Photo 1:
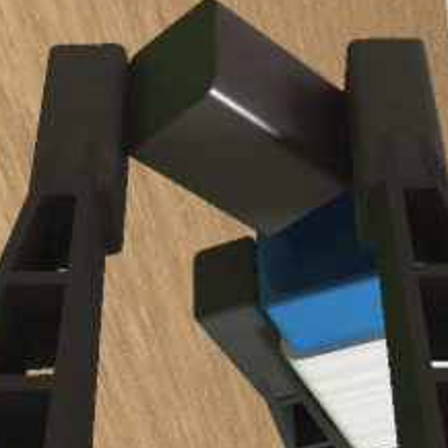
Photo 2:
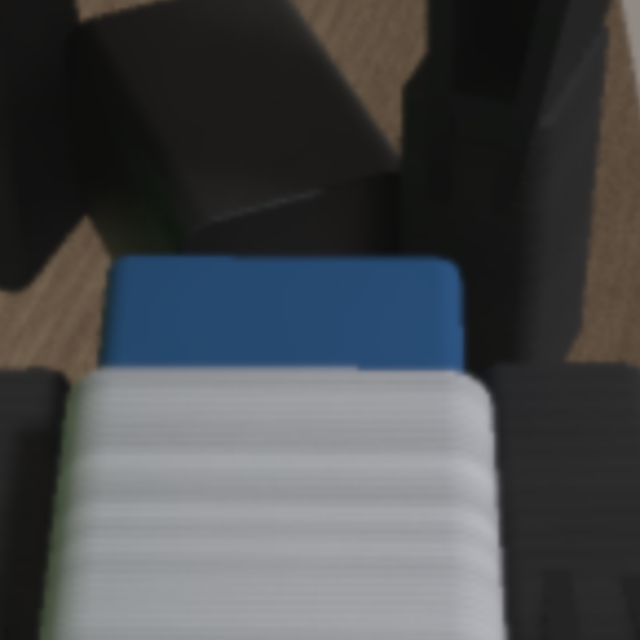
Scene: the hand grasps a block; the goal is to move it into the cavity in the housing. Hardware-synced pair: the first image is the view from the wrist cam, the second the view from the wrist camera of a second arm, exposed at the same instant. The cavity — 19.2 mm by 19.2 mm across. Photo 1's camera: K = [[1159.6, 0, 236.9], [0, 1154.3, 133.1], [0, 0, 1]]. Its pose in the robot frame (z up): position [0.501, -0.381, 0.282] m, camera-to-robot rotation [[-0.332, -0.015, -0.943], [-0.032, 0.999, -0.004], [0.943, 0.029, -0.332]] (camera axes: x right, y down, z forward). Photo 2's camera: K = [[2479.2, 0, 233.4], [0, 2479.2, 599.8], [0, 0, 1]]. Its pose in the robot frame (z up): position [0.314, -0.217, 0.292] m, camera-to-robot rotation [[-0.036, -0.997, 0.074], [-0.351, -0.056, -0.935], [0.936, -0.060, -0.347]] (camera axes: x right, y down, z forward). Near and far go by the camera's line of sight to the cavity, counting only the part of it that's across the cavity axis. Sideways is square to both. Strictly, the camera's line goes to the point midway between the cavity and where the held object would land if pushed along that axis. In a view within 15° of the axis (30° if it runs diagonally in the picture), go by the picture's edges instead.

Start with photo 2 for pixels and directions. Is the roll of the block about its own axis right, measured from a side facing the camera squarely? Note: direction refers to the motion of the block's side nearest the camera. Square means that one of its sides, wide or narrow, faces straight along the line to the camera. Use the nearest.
Yes
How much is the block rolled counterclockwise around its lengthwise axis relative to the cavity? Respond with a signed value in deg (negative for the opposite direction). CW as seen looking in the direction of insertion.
-1.1
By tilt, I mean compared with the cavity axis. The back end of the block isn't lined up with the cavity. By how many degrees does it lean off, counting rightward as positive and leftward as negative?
-22.3°
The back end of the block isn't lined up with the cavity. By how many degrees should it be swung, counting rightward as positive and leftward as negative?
+22.3°
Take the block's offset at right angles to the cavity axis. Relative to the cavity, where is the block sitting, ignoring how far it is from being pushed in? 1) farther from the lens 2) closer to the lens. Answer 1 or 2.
1
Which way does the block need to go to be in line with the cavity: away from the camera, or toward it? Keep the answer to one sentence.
It needs to go toward the camera.
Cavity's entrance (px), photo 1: (327, 227)
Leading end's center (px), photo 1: (304, 163)
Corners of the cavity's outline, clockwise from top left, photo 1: (262, 194), (383, 158), (399, 263), (268, 298)
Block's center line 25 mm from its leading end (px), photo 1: (169, 74)
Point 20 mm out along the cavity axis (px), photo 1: (275, 140)
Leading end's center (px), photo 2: (302, 298)
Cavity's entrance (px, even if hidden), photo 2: (283, 386)
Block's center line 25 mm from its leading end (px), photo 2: (181, 98)
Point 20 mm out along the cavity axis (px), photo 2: (288, 198)
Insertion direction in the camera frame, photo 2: [-0.03, 0.73, -0.68]
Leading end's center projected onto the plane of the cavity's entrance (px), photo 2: (300, 412)
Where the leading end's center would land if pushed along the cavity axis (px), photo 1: (333, 212)
